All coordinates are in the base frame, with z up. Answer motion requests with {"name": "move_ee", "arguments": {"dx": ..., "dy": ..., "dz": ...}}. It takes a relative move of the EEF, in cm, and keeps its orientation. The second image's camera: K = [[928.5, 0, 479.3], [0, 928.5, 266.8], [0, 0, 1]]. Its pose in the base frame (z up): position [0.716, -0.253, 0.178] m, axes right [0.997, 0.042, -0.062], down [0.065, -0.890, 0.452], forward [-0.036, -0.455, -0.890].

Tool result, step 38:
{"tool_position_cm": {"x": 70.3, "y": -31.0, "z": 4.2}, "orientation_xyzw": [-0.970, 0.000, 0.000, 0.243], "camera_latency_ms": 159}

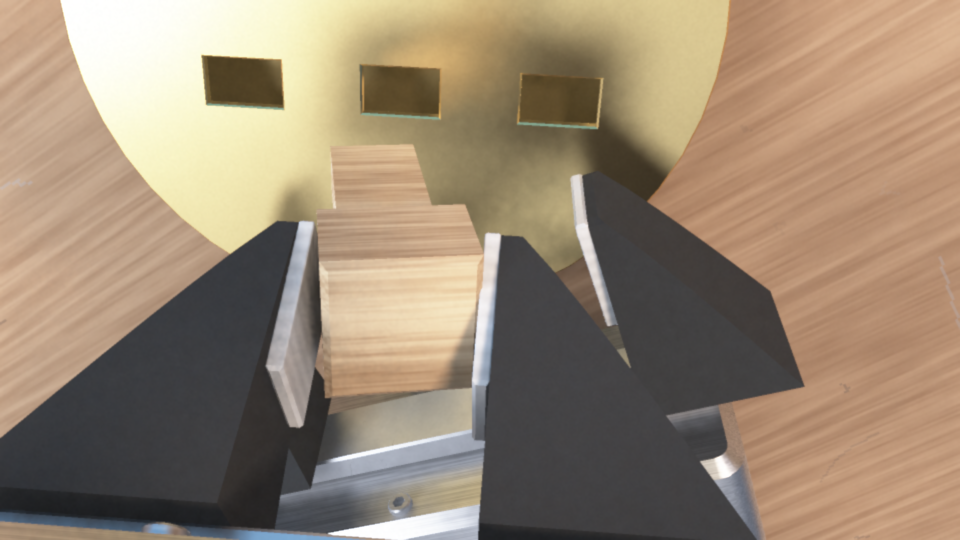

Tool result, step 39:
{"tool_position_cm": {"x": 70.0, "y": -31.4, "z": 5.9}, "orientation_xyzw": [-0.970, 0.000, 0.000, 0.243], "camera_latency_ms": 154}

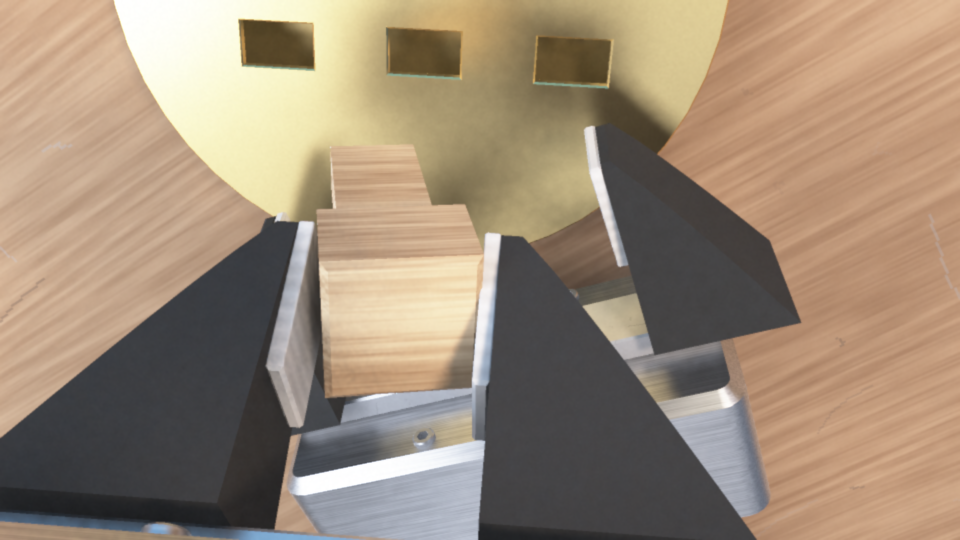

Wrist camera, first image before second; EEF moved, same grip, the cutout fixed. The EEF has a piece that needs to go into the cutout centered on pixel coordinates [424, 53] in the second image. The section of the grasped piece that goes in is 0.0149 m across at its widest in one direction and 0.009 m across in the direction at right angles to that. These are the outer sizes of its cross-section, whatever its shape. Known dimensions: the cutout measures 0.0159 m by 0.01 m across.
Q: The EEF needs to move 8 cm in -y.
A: {"name": "move_ee", "arguments": {"dx": 0.0, "dy": -8.0, "dz": 0.0}}
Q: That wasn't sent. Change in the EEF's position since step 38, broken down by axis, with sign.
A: {"x": -0.3, "y": -0.4, "z": 1.7}
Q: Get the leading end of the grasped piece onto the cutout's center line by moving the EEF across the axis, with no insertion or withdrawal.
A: {"name": "move_ee", "arguments": {"dx": 0.4, "dy": 1.1, "dz": 0.0}}
